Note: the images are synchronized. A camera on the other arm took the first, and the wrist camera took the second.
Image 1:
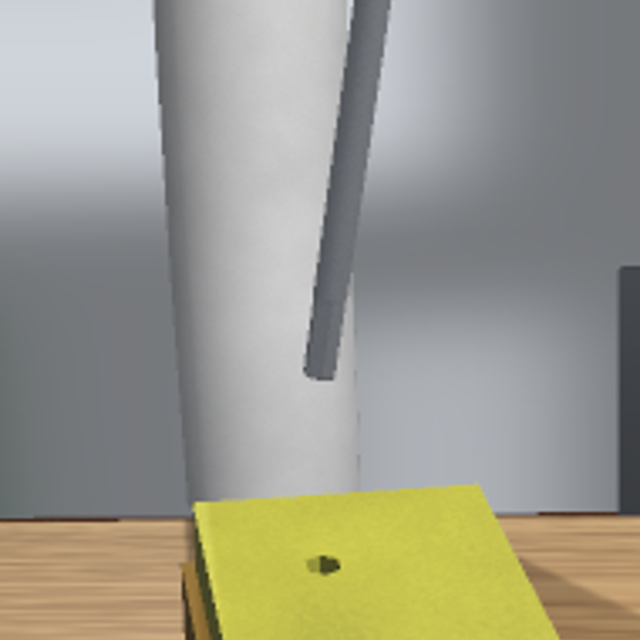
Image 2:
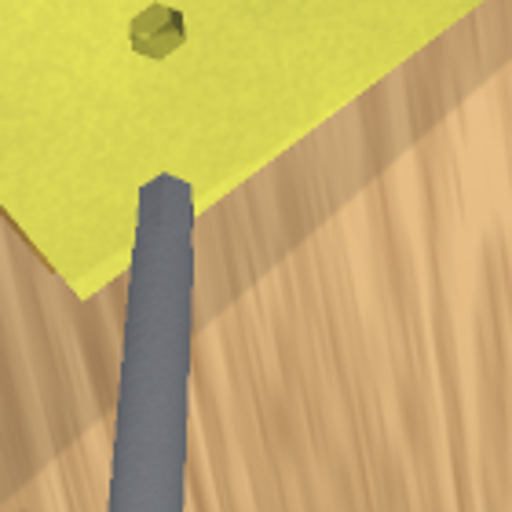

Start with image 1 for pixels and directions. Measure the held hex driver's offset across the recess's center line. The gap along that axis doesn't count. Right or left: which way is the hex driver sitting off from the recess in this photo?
left
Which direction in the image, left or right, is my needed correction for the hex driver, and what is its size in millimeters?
Right, 1.0 mm
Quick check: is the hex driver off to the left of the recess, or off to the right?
It's off to the left.
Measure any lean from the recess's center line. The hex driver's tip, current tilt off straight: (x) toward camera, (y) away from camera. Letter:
x
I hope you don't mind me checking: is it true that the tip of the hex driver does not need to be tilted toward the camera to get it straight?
Yes
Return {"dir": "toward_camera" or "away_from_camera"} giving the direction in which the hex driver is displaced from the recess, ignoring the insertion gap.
{"dir": "away_from_camera"}
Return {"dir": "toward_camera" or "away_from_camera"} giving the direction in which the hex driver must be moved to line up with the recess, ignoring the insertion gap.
{"dir": "toward_camera"}
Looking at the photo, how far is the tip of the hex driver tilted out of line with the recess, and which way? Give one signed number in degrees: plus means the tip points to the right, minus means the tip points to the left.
-7°
